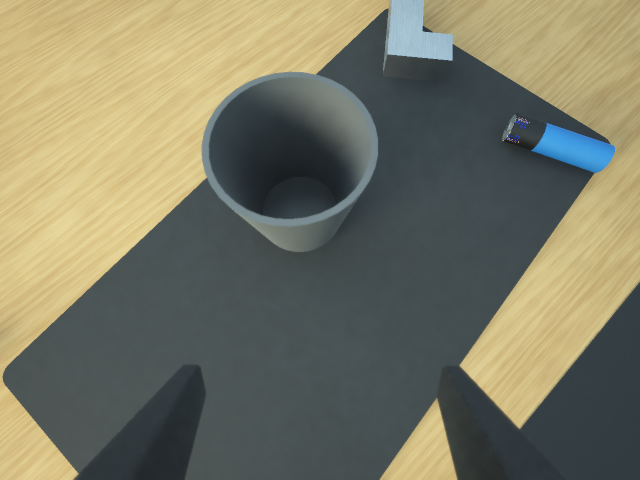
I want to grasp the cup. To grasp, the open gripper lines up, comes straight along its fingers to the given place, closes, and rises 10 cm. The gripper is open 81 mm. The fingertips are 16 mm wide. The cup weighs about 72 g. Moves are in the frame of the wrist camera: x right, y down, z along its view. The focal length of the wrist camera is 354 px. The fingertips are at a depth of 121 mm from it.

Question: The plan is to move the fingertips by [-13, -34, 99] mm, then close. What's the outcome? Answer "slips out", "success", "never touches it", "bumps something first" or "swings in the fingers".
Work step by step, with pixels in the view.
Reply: Open fingertips: [234, 262] and [364, 262]
Their height above the table: 25 mm
Way in: clear.
Between the pads: nothing. They close 4 mm to the side of it.
Answer: never touches it
